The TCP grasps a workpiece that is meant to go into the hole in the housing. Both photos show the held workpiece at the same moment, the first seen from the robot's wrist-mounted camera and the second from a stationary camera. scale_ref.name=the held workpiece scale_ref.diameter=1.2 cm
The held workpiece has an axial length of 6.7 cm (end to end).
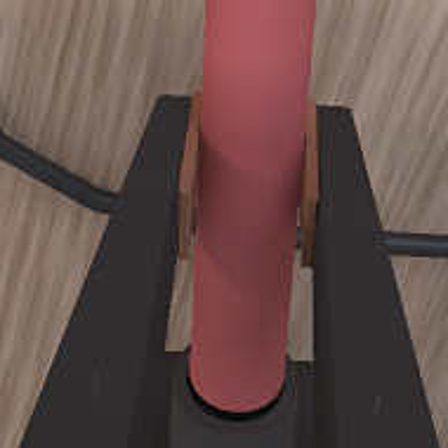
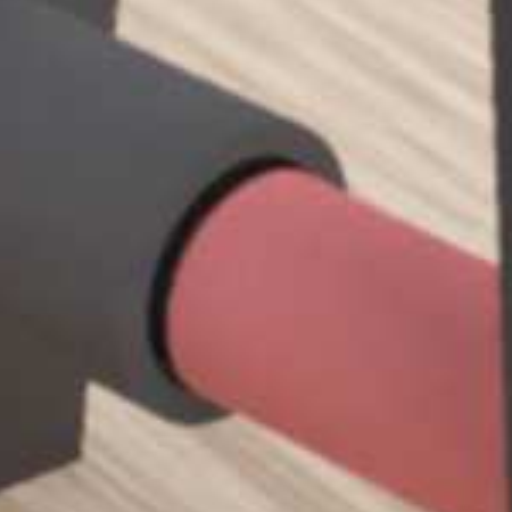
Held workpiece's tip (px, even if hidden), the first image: (236, 377)
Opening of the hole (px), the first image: (235, 378)
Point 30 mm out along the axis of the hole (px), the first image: (247, 186)
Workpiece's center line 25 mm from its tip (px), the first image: (246, 219)
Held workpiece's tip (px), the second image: (237, 276)
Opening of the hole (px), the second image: (237, 274)
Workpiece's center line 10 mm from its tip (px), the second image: (386, 350)
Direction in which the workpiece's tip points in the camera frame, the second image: [-0.68, -0.36, 0.64]
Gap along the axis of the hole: 0.2 mm
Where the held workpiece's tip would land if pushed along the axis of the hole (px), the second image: (235, 275)
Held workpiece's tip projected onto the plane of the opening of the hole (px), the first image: (236, 378)

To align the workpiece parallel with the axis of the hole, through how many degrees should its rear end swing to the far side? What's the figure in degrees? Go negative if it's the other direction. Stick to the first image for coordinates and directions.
0
